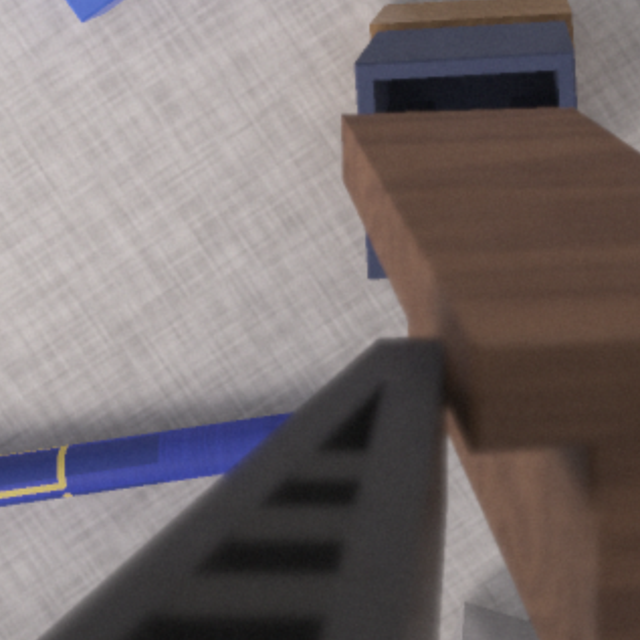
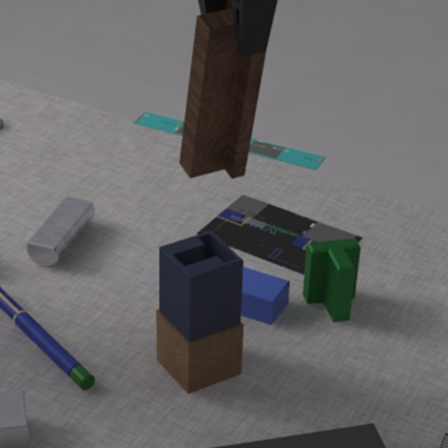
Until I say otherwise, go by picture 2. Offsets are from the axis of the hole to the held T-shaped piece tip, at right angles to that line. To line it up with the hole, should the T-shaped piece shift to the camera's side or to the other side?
the camera's side

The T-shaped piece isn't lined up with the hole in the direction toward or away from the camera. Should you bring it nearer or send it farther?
Nearer

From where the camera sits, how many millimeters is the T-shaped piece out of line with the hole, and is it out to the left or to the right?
3 mm, to the right

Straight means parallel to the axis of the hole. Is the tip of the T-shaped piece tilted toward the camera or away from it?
away

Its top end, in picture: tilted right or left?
right

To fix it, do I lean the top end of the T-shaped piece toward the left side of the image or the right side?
Left side

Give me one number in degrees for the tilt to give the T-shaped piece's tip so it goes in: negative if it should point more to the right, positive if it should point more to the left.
-5.3°

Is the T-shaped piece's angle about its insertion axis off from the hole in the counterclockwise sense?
No.
